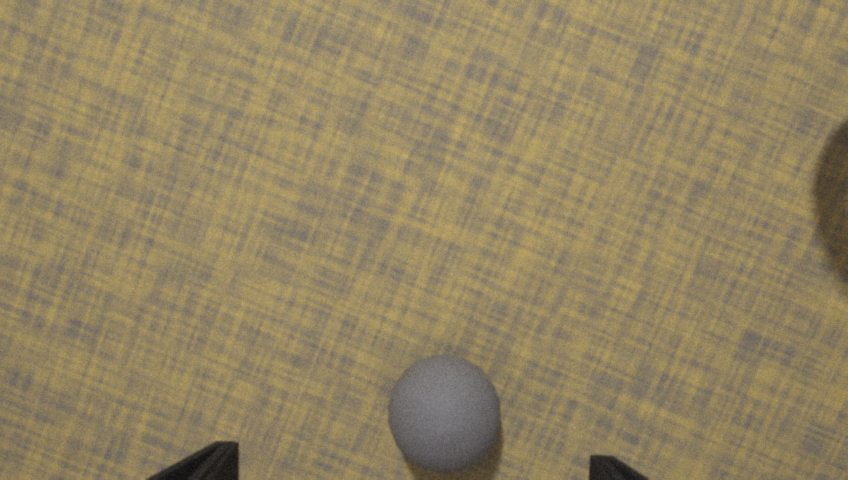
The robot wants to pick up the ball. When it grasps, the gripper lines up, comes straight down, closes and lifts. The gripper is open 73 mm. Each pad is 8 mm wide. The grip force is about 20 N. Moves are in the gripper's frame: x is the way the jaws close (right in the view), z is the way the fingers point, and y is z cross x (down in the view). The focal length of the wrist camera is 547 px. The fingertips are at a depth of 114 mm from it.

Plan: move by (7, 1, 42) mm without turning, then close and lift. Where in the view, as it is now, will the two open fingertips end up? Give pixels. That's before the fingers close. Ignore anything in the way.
(314, 395) and (570, 405)

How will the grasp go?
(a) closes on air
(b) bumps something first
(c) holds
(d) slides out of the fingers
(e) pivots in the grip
c

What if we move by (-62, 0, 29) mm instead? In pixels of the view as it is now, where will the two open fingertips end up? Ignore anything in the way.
(39, 399) and (319, 409)
